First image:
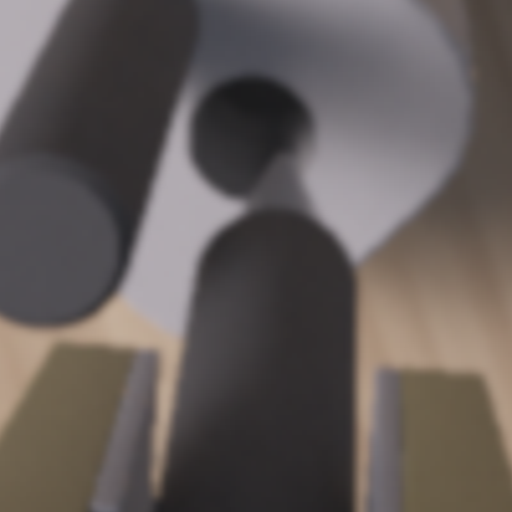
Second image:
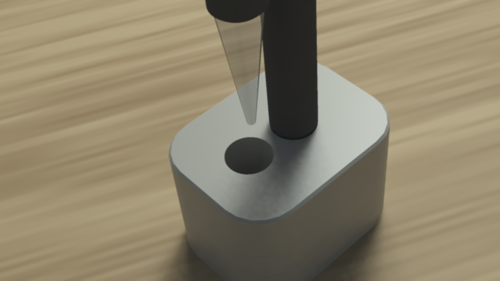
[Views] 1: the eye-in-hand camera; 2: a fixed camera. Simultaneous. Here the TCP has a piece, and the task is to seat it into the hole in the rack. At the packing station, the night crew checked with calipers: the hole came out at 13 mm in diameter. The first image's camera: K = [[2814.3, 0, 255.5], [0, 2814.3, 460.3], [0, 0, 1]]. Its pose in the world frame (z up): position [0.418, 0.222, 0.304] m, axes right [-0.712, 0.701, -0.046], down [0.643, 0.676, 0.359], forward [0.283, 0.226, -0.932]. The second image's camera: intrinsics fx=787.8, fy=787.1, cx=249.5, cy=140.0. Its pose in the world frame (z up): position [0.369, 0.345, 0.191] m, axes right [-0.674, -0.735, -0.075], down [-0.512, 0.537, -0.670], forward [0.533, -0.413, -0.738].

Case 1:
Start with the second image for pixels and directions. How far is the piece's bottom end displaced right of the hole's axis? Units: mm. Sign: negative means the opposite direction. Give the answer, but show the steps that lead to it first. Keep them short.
Tip at x=251, y=121, hole at x=249, y=155
Gap along the axis ≈ 16.8 mm
Pushed straight in, it lands at x=256, y=166
Its miss has a component of 5.8 px right
Scale that way ≈ 3.88 px/mm
Offset = 5.8 / 3.88 = 1.5 mm
Final answer: 1.5
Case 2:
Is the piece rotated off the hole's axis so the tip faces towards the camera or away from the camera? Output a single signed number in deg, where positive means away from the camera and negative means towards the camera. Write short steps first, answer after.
Tip at x=251, y=121
30 mm back along its center line: x=240, y=25
If it were straight, that would be at x=240, y=24
The difference has a component of 1.3 px towards the camera
At about 3.01 px/mm, that's 1.3 / 3.01 = 0.4 mm
Its rear end leans asin(0.4 / 30) = 1° that way, so its tip points away from the camera
Final answer: 1
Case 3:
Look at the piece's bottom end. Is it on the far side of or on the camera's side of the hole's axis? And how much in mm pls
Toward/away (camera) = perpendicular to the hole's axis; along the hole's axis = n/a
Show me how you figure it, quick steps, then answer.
The second image: tip at x=251, y=121, hole at x=249, y=155
The first image: tip at x=285, y=165, hole at x=251, y=139
Let g be the gap along the axis, d the offset away from the second image's camera, and s the offset to the right in the second image
s ≈ 1.5 mm
In the second image it looks 8.0 mm out along the axis: 0.66 g + 0.75 d = 8.0
In the first image it looks 3.4 mm across the axis (right is positive): -0.96 d - 0.3 s = 3.4
Solving: g = 16.7 mm, d = -4.0 mm
Final answer: Camera's side, 4.0 mm
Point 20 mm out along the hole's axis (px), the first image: x=241, y=195
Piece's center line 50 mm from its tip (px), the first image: x=270, y=341
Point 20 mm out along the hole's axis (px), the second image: x=242, y=100
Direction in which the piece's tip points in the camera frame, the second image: [0.08, 0.66, 0.75]
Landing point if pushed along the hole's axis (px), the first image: x=291, y=120
